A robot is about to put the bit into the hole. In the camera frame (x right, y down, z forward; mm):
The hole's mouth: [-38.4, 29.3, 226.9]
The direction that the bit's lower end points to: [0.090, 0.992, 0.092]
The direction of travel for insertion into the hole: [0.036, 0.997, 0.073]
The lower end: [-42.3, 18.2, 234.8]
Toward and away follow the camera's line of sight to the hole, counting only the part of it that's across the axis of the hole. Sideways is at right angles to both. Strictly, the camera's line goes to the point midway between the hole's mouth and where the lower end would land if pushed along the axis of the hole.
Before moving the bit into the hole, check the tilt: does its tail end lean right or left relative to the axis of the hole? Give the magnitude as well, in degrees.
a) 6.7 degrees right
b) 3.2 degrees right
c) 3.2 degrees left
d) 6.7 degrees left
c

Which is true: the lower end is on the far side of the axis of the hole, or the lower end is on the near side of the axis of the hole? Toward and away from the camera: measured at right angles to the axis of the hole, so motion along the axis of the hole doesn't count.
far side

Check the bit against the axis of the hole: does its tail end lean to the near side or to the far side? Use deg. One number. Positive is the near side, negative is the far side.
+0.5

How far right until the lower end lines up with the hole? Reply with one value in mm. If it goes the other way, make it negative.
+1.9
